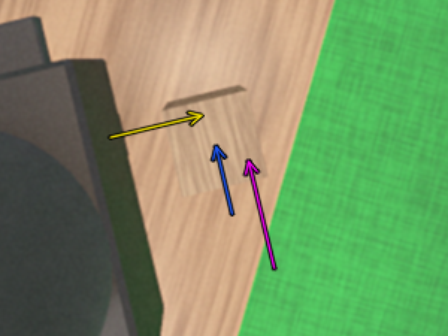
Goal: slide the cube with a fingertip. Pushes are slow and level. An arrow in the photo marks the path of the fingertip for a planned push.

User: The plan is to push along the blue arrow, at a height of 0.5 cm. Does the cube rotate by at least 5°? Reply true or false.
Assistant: false
